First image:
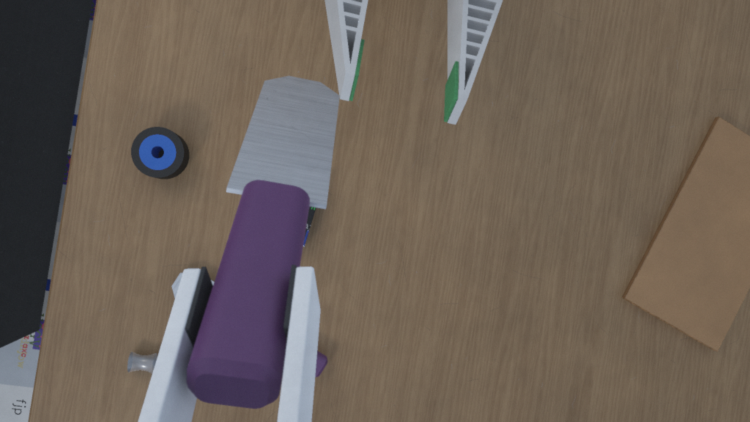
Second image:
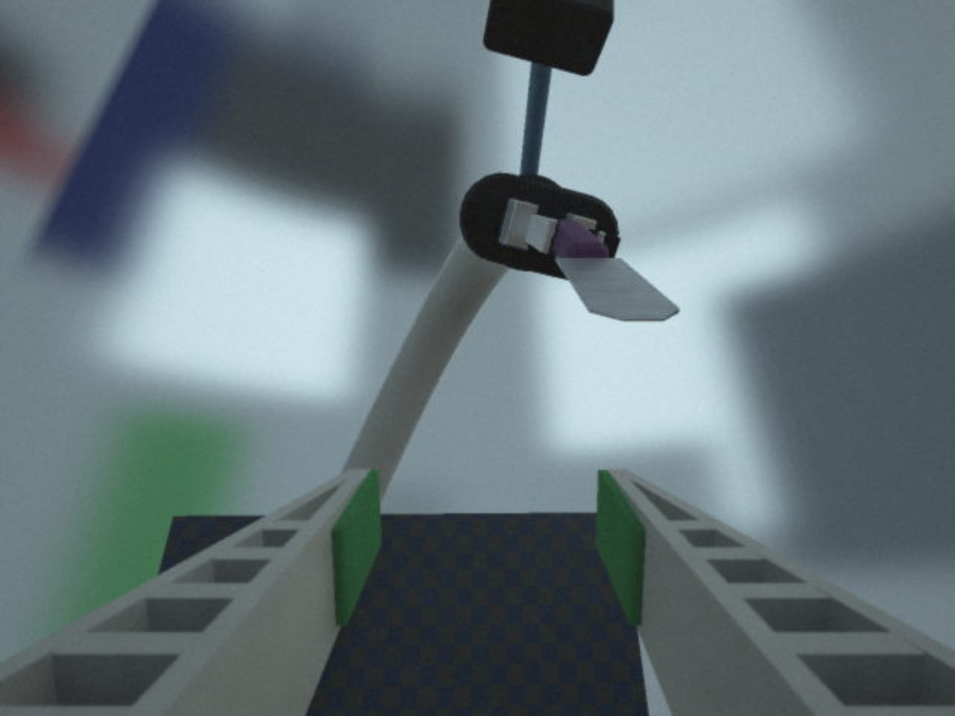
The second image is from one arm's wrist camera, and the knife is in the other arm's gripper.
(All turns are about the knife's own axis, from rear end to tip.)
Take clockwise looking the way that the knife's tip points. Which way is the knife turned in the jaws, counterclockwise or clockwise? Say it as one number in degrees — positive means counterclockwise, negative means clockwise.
-14
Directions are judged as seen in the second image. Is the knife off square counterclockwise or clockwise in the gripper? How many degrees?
Counterclockwise, 14°
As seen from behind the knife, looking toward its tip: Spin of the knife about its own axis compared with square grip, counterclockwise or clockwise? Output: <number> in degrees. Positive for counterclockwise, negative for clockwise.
-14
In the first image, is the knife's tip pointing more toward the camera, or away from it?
Away
